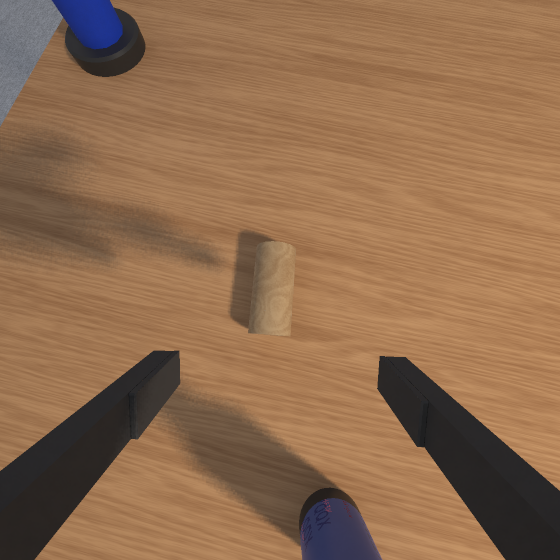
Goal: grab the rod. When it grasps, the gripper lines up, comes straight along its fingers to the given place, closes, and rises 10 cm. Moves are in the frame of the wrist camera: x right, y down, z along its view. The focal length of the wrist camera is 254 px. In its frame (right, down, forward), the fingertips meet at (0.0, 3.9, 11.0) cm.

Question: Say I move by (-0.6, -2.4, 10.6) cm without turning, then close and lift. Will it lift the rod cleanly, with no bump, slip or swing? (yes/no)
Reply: no

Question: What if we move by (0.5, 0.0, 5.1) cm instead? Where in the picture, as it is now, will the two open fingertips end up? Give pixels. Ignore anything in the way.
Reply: (220, 339) and (355, 342)

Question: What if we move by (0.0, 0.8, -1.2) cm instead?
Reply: (168, 398) and (390, 404)

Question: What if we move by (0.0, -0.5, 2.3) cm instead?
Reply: (197, 342) and (360, 346)

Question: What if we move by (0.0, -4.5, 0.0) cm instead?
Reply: (181, 262) and (378, 267)

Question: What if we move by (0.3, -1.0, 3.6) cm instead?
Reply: (210, 328) and (359, 332)

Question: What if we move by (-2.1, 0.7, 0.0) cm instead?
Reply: (132, 383) and (330, 388)

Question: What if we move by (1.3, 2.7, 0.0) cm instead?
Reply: (210, 428) and (407, 433)

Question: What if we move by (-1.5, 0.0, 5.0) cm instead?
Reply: (188, 339) and (324, 343)
